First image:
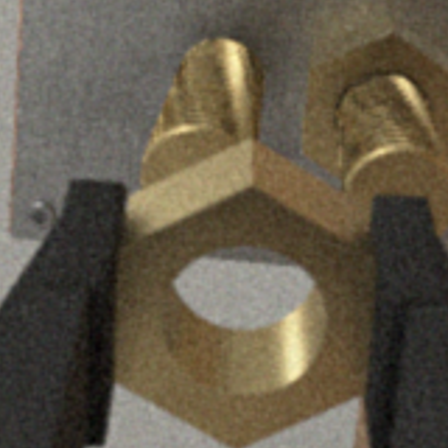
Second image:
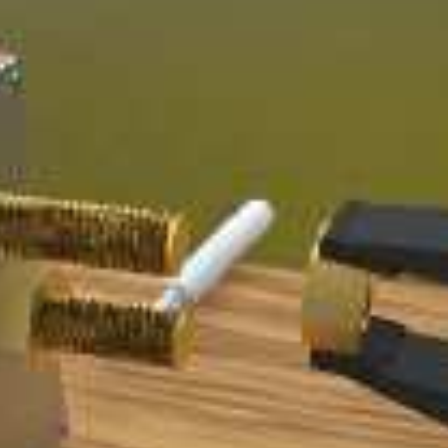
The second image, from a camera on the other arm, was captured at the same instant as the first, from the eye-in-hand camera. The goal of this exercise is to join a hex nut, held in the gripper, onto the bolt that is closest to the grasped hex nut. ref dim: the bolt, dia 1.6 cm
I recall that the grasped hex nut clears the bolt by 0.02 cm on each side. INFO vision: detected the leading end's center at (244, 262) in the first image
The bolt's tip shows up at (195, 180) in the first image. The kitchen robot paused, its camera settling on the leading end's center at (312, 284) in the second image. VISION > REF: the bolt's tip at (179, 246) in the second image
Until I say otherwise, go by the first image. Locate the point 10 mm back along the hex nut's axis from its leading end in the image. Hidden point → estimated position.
(244, 305)
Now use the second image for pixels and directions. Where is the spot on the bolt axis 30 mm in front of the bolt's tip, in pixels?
(304, 262)
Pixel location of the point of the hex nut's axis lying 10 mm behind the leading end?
(354, 291)
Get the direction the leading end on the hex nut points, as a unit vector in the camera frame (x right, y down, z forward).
[-0.95, -0.15, 0.27]
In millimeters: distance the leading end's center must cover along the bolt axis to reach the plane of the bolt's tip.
31 mm
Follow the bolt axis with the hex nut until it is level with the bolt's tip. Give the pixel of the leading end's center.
(184, 268)
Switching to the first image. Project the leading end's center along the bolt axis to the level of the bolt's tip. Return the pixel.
(255, 165)
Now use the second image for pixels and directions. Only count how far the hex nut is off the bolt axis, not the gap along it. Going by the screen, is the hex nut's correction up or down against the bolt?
The correction is up on the screen.
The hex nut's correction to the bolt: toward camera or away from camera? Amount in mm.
Toward camera, 7 mm.
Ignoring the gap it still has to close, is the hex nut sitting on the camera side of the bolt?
No
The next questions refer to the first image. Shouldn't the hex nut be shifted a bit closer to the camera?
No
